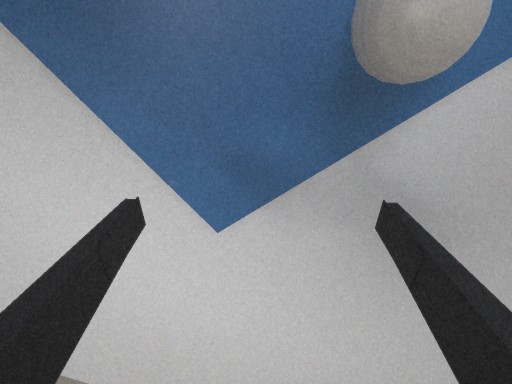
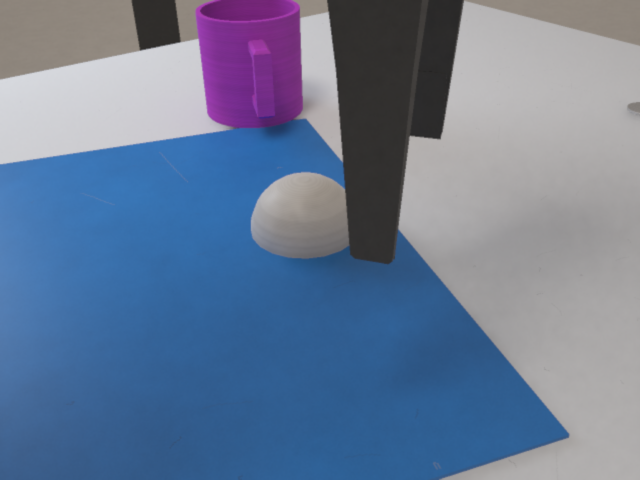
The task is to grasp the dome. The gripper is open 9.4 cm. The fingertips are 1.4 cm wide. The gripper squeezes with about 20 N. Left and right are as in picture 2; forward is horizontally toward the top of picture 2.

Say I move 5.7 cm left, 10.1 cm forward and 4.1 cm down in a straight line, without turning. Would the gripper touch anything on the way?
No.
